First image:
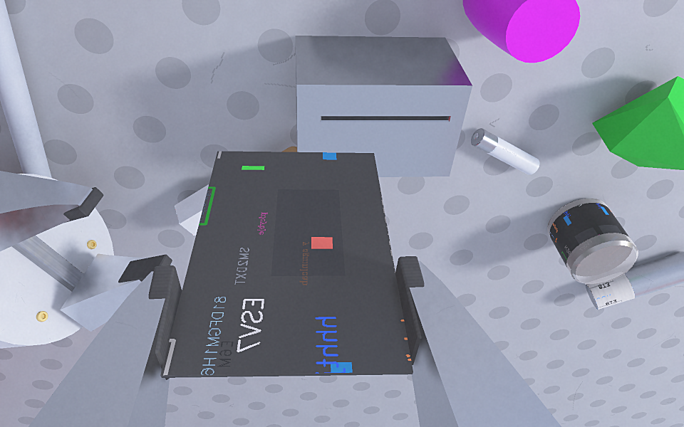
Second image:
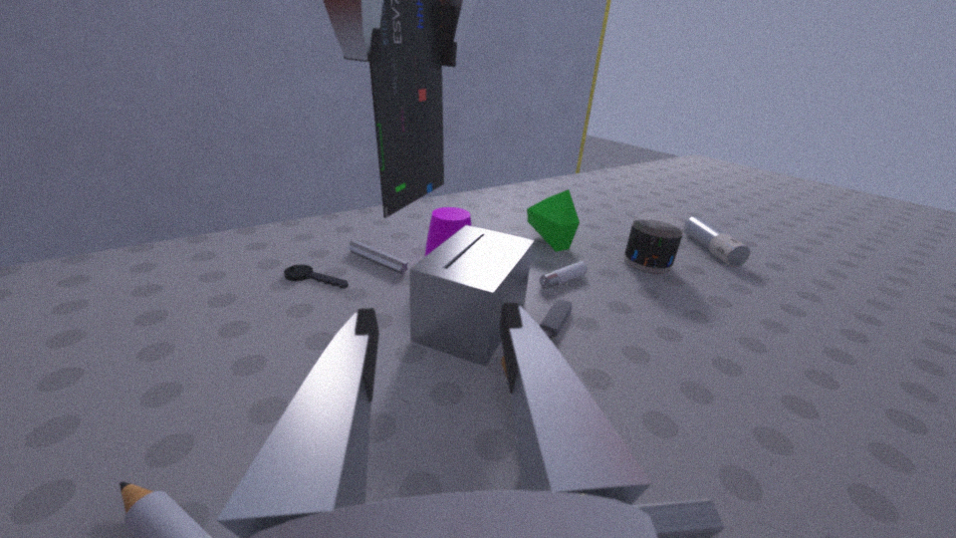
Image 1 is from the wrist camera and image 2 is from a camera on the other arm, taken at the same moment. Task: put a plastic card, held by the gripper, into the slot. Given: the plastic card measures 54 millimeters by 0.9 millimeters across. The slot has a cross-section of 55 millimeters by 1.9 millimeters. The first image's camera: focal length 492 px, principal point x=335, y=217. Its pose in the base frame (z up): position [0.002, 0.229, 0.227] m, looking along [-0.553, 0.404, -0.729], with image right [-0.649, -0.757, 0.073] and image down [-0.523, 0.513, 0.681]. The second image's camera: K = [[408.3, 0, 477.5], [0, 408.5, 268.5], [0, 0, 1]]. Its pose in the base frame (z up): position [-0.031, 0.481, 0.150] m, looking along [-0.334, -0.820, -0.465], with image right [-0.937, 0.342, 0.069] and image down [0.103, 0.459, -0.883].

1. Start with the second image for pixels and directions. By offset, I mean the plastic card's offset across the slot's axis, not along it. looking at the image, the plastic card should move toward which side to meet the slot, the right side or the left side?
the right side

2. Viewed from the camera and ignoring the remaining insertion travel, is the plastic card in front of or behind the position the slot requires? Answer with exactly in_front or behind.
in_front

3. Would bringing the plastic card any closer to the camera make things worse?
Yes

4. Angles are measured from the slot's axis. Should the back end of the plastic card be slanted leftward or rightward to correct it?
It should be slanted rightward.

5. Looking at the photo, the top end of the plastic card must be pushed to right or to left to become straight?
right

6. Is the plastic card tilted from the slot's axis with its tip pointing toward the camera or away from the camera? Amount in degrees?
Away, 1°
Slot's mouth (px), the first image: x=385, y=119
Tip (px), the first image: x=296, y=152
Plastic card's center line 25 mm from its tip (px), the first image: x=294, y=197
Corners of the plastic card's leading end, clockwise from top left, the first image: x=221, y=150, x=370, y=152, x=369, y=154, x=221, y=153
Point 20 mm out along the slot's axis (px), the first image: x=393, y=146
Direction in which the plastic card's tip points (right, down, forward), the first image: [-0.04, -0.66, 0.75]
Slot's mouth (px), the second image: x=466, y=249
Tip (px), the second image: x=417, y=199
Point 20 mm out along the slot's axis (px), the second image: x=468, y=217
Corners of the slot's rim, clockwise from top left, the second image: x=443, y=267, x=482, y=233, x=485, y=234, x=447, y=268
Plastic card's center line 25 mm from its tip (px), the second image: x=414, y=145
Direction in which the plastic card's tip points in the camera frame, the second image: [-0.02, 0.88, 0.48]
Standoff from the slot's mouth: 39.1 mm
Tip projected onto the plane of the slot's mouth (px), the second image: x=417, y=271
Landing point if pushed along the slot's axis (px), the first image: x=295, y=96

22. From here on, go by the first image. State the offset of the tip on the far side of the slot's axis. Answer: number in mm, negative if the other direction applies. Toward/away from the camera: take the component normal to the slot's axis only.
-17.6

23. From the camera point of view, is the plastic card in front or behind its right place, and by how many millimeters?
In front, 17.6 mm

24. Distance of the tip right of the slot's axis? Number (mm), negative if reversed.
-35.7

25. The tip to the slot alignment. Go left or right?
Right
